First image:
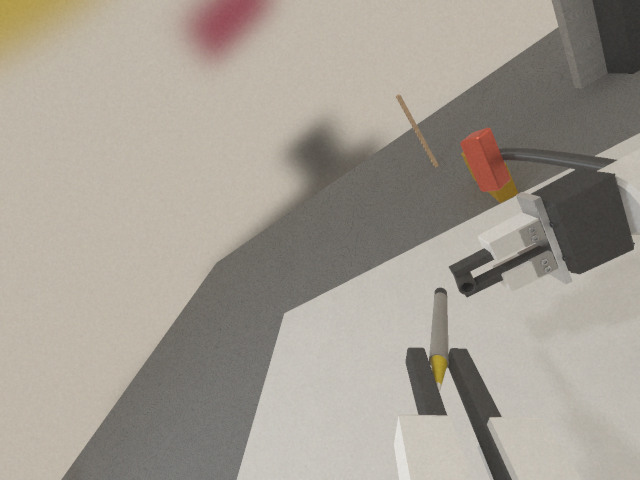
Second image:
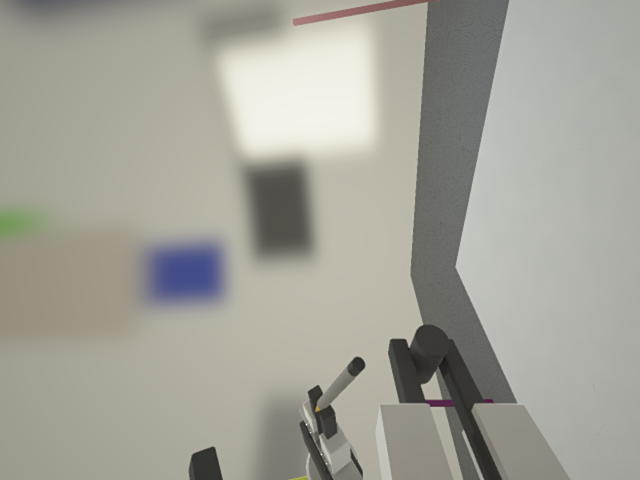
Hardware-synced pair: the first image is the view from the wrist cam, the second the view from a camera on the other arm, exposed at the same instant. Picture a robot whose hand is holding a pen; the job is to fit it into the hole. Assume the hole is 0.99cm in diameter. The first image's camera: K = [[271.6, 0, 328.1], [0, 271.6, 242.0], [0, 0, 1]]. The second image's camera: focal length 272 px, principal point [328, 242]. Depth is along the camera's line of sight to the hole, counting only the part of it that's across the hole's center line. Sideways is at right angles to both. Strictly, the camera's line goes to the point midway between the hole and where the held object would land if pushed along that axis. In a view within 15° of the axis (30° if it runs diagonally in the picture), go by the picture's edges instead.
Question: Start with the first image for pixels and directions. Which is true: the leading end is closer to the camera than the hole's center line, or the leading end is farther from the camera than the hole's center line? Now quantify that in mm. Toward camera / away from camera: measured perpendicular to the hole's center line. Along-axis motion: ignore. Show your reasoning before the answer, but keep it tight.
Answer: The first image: leading end at [440, 292], hole at [467, 288]
The second image: leading end at [359, 362], hole at [417, 369]
Let g be the gap along the axis, d the offset away from the first image's camera, and s the offset to the right in the first image
s ≈ -20.1 mm
In the first image it looks -1.9 mm out along the axis: 0.62 g + 0.79 d + 0.05 s = -1.9
In the second image it looks 15.6 mm out along the axis: 0.48 g - 0.62 d + 0.63 s = 15.6
Solving: g = 28.5 mm, d = -23.5 mm
=> Closer, 23.5 mm

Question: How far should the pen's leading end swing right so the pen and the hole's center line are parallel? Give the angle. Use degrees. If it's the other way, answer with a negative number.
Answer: -5

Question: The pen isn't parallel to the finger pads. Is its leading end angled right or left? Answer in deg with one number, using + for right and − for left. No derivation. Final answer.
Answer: 20

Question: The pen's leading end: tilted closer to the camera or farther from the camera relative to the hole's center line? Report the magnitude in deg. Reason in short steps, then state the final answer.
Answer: Leading end at [440, 292]
50 mm back along its center line: [439, 325]
If it were straight, that would be at [453, 343]
The difference has a component of 18.2 px closer to the camera
At about 1.3 px/mm, that's 18.2 / 1.3 = 14.0 mm
Its back end leans asin(14.0 / 50) = 16° that way, so its leading end points farther from the camera
=> Farther, 16 deg
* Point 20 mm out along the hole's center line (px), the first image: [473, 303]
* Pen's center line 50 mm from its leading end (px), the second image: [335, 389]
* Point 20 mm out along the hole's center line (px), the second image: [409, 385]
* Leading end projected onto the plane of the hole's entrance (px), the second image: [363, 339]
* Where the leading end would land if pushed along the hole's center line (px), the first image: [435, 271]

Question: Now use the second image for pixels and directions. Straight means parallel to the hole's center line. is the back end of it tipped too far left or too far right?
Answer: left

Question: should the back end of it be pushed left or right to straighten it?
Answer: right
